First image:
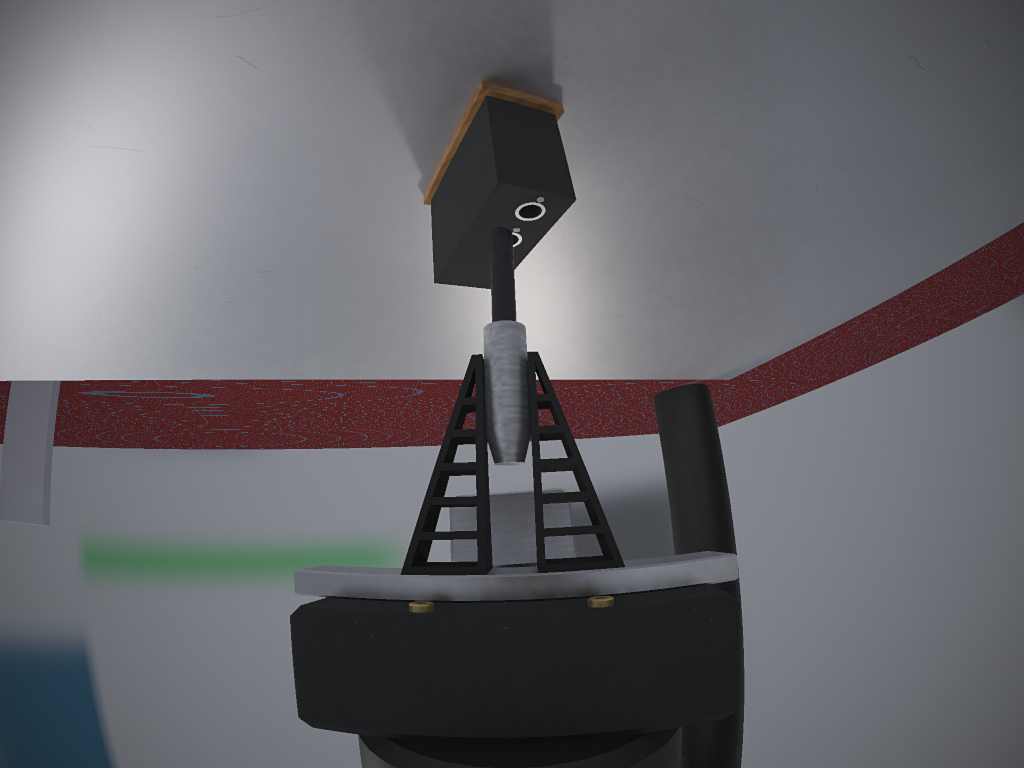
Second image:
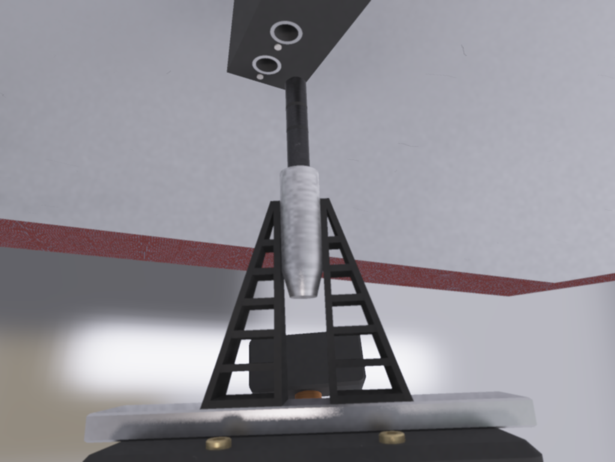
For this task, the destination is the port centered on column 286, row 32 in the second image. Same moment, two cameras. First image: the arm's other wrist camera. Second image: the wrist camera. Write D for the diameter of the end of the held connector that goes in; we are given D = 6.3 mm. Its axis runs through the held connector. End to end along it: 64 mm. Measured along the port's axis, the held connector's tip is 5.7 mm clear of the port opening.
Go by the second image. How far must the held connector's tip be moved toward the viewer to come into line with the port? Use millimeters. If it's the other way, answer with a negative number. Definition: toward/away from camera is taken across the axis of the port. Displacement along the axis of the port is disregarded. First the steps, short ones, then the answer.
The second image: tip at (295, 81), port at (286, 32)
The first image: tip at (501, 231), port at (507, 240)
Let g be the gap along the axis, d the offset away from the second image's camera, and s the offset to the right in the second image
s ≈ 3.4 mm
In the second image it looks 12.9 mm out along the axis: 0.76 g + 0.65 d - 0.01 s = 12.9
In the first image it looks -2.7 mm out along the axis: 0.83 g - 0.55 d - 0.07 s = -2.7
Solving: g = 5.8 mm, d = 13.2 mm
Answer: +13.2
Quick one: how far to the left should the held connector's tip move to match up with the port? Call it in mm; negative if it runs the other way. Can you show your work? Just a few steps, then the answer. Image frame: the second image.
Tip at (295, 81), port at (286, 32)
Gap along the axis ≈ 5.7 mm
Pushed straight in, it lands at (296, 64)
Its miss has a component of 11.7 px to the right
Scale that way ≈ 3.49 px/mm
Offset = 11.7 / 3.49 = 3.4 mm
Answer: +3.4
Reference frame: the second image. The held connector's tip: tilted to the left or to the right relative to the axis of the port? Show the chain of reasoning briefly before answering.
Tip at (295, 81)
50 mm back along its center line: (301, 243)
If it were straight, that would be at (287, 243)
The difference has a component of 13.9 px to the right
At about 3.77 px/mm, that's 13.9 / 3.77 = 3.7 mm
Its tail end leans asin(3.7 / 50) = 4° that way, so its tip points to the left
Answer: left
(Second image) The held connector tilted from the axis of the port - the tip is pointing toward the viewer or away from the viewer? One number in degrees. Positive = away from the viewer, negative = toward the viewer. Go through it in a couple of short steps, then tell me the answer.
If it were straight, the held connector would be seen about 55° from end-on
It's seen about 55° from end-on
Its tail end leans 55 - 55 = 0°
Answer: 0
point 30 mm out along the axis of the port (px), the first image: (519, 327)
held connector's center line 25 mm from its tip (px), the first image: (503, 311)
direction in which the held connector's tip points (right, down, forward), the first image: [-0.04, -0.96, 0.29]
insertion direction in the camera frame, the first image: [-0.11, -0.95, 0.29]
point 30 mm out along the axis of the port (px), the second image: (280, 131)
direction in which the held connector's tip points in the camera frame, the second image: [-0.04, -0.96, 0.29]
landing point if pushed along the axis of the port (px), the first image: (499, 215)
